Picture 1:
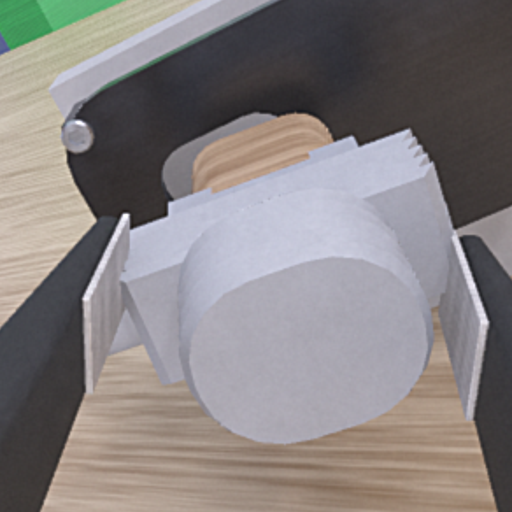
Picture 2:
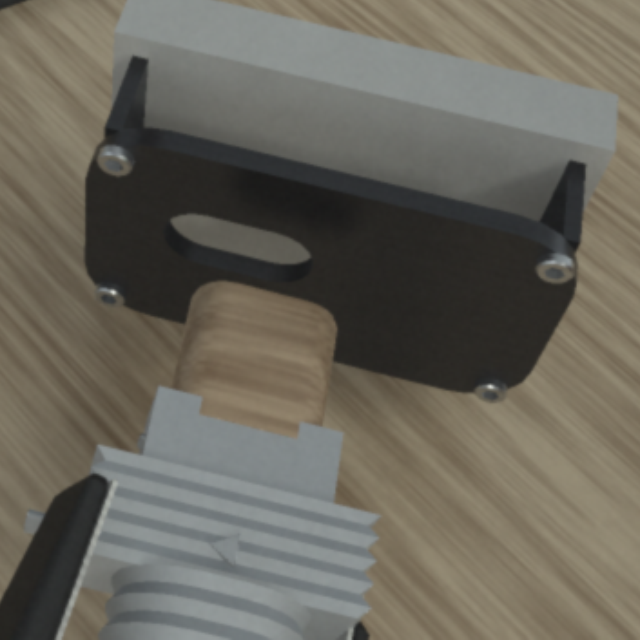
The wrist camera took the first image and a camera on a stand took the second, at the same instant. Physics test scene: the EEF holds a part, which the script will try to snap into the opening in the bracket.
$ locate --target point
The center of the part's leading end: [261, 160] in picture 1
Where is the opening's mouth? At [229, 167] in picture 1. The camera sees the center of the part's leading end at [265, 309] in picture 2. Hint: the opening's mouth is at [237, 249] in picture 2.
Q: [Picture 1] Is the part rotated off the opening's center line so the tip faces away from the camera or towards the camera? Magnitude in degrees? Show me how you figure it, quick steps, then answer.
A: Tip at [261, 160]
50 mm back along its center line: [291, 286]
If it were straight, that would be at [265, 278]
The difference has a component of 7.3 px away from the camera
At about 6.81 px/mm, that's 7.3 / 6.81 = 1.1 mm
Its back end leans asin(1.1 / 50) = 1° that way, so its tip points towards the camera
Answer: 1° towards
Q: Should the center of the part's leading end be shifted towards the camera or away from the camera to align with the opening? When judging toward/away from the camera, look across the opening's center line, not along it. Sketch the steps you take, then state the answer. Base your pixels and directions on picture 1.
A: Picture 1: tip at [261, 160], opening at [229, 167]
Picture 2: tip at [265, 309], opening at [237, 249]
Let g be the gap along the axis, d the offset away from picture 1's camera, and s the offset to the right in picture 1
s ≈ 5.8 mm
In picture 1 it looks -1.4 mm out along the axis: 0.32 g + 0.95 d - 0.04 s = -1.4
In picture 2 it looks 8.7 mm out along the axis: 0.83 g + 0.51 d + 0.22 s = 8.7
Solving: g = 12.2 mm, d = -5.3 mm
Answer: away
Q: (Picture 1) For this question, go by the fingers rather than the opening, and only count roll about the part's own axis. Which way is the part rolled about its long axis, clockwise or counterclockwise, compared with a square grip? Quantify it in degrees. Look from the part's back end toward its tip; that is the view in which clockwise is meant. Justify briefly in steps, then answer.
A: Across its tip, its midline runs from [198, 183] to [326, 136]
Square in the fingers, that would run from [193, 160] to [329, 160]
So it's rolled about 21° counterclockwise
Answer: 21° counterclockwise
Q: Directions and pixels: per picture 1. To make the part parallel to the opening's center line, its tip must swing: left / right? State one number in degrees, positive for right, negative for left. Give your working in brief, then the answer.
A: Tip at [261, 160]
50 mm back along its center line: [291, 286]
If it were straight, that would be at [265, 278]
The difference has a component of 25.9 px right
At about 7.54 px/mm, that's 25.9 / 7.54 = 3.4 mm
Its back end leans asin(3.4 / 50) = 4° that way, so its tip points left
Answer: 4
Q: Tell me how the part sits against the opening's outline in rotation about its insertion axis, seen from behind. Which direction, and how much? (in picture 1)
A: Clockwise, 6 degrees
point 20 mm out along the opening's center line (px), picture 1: [228, 204]
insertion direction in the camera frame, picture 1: [0.07, -0.44, 0.89]
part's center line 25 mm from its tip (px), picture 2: [239, 444]
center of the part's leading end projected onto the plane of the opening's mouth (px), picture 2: [279, 252]
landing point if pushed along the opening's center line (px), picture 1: [260, 140]
